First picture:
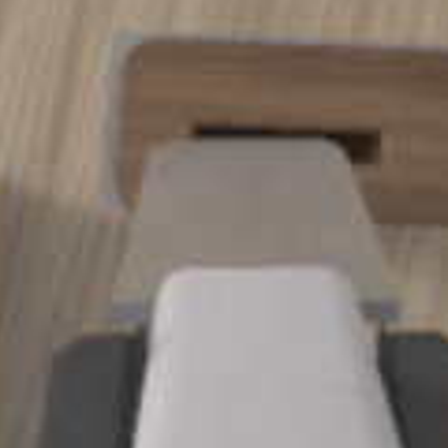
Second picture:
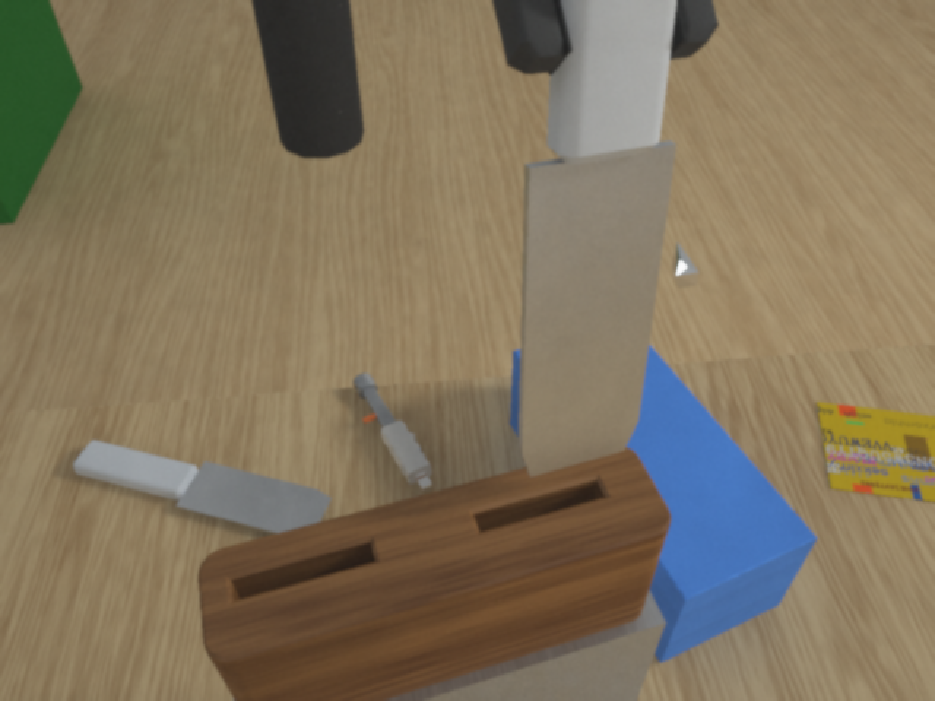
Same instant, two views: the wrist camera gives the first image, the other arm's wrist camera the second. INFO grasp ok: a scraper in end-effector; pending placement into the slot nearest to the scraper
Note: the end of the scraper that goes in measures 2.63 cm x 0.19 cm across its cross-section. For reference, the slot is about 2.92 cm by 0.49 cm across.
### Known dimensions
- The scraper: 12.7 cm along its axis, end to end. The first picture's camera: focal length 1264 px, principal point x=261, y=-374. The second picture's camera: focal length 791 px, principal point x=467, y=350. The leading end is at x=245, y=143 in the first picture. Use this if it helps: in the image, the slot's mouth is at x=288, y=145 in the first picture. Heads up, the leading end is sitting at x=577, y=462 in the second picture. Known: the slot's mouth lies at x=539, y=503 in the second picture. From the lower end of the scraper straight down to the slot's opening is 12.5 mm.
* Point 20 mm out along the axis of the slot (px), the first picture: x=304, y=150
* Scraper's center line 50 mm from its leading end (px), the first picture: x=252, y=253
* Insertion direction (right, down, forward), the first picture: [-0.08, 0.35, 0.93]
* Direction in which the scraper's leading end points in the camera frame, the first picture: [-0.03, 0.18, 0.98]
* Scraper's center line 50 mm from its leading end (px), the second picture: x=594, y=249
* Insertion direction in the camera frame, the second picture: [0.01, 0.70, 0.72]
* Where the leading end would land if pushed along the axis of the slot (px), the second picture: x=572, y=495
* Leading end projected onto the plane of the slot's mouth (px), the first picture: x=240, y=140
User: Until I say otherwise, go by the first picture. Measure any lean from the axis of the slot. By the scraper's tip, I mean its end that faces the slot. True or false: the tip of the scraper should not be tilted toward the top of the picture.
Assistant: True
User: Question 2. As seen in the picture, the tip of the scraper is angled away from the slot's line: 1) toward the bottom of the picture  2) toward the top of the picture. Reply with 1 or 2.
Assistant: 2
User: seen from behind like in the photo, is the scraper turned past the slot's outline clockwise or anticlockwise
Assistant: anticlockwise
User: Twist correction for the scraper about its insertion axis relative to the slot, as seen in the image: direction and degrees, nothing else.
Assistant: clockwise 3°
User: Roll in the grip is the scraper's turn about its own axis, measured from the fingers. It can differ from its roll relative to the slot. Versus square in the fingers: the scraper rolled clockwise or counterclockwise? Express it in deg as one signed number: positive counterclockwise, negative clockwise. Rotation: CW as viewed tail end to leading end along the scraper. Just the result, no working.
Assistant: 0
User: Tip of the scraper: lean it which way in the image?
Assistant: Left
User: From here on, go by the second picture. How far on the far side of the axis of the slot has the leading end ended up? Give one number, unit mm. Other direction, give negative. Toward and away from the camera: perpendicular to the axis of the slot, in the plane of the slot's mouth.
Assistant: 3
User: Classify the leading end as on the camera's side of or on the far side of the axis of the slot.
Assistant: Far side
